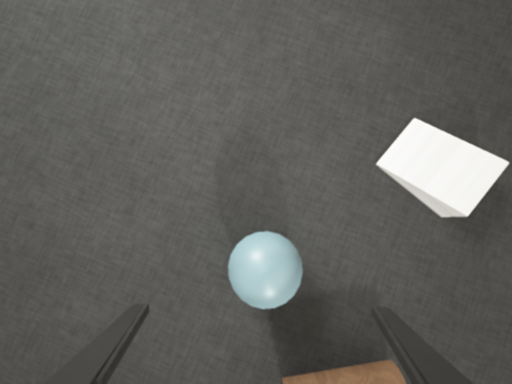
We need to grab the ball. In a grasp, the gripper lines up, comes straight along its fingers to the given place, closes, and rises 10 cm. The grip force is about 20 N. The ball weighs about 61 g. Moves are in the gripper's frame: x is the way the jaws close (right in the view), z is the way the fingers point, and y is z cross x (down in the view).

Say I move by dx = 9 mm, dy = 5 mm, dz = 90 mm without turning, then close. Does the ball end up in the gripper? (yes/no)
no

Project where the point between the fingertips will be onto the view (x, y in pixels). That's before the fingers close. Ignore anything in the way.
(272, 236)
